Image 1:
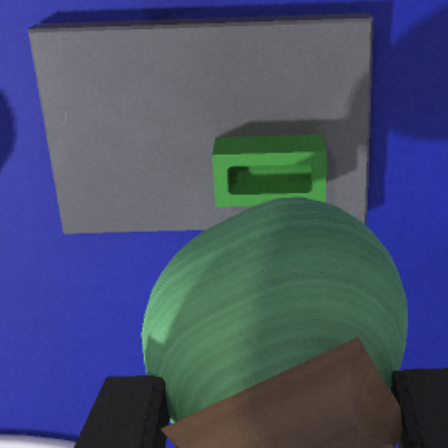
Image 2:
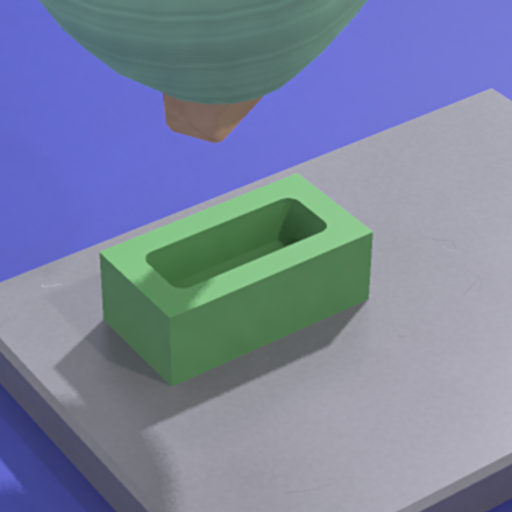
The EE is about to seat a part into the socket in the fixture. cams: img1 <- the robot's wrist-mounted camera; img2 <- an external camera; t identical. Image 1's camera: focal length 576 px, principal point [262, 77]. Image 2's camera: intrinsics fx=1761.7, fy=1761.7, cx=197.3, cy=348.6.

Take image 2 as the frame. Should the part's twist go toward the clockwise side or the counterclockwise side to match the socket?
clockwise
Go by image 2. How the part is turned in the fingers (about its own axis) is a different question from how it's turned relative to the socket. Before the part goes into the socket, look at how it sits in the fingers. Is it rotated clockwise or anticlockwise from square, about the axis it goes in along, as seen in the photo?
It's rotated anticlockwise from square.
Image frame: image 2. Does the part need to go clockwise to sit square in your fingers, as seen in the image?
Yes
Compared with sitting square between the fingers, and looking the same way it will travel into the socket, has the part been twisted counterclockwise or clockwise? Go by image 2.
counterclockwise
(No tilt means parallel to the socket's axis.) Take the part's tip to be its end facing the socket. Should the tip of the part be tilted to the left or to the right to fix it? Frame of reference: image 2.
The tip should be tilted to the left.
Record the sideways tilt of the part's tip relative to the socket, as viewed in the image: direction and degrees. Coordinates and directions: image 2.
Right, 3°
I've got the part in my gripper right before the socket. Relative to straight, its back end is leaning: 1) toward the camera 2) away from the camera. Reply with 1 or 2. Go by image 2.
1
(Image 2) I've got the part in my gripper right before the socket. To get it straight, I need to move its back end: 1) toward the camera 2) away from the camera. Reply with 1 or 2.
2
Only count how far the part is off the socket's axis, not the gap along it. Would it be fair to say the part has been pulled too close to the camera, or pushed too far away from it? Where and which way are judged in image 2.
pushed
